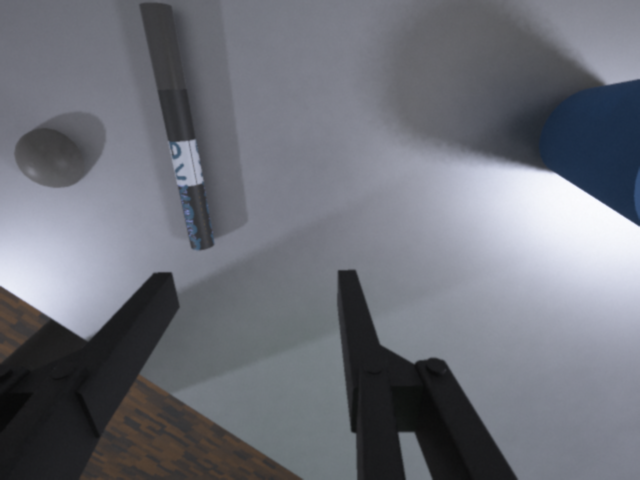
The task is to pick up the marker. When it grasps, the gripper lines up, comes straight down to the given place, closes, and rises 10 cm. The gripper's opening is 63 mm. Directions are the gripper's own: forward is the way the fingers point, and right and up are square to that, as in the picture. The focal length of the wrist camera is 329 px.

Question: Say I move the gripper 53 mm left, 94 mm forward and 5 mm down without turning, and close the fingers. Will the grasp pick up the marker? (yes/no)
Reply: no

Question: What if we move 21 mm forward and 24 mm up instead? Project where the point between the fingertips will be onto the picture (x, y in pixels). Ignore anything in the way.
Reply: (259, 212)

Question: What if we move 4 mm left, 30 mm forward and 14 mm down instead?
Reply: (261, 278)

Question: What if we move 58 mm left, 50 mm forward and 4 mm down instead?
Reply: (162, 244)

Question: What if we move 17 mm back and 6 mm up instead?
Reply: (247, 301)
